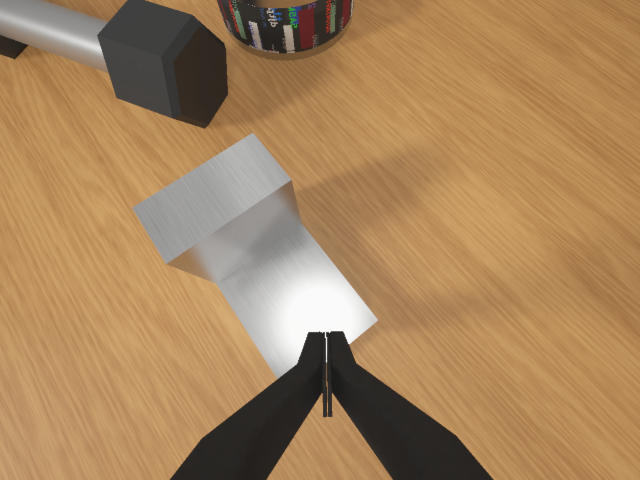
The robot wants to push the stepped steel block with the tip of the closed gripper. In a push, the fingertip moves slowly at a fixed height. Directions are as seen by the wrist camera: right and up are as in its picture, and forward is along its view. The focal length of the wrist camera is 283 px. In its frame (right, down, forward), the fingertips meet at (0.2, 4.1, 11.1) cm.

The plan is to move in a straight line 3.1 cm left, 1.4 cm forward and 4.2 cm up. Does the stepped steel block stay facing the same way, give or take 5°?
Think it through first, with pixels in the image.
The push goes from (326, 344) to (253, 236).
In the image, it goes mostly up.
The center of mass is at (259, 252).
The push's line passes through the center of mass.
Pushing up, through the center of mass, slides it with almost no turn.
Answer: Yes.
